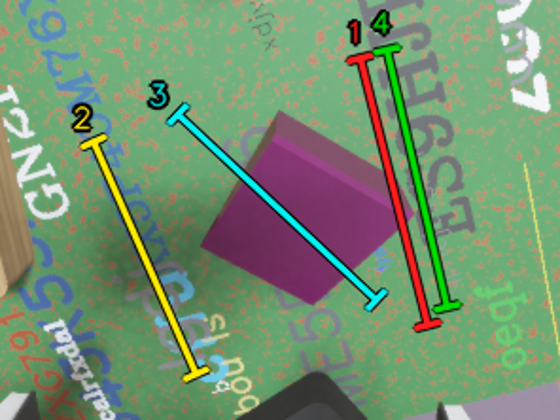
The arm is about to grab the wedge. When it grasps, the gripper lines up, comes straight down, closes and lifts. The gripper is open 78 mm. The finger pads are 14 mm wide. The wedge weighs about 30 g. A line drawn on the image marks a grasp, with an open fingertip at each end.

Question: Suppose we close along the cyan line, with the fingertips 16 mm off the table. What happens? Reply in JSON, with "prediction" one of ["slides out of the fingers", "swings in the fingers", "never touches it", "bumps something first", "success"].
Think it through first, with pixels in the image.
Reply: Open fingertips: [178, 114] and [376, 299]
Way in: clear.
The fingers overlap it by 8 mm from their tips.
Width at the pads: 42 mm
Once gripped, the pads press on it about 20° from head-on.
Weight: about 30 g
Center of mass: [308, 205], 6 mm horizontally from the middle of where it's gripped
The pads can hold that.
Answer: {"prediction": "success"}
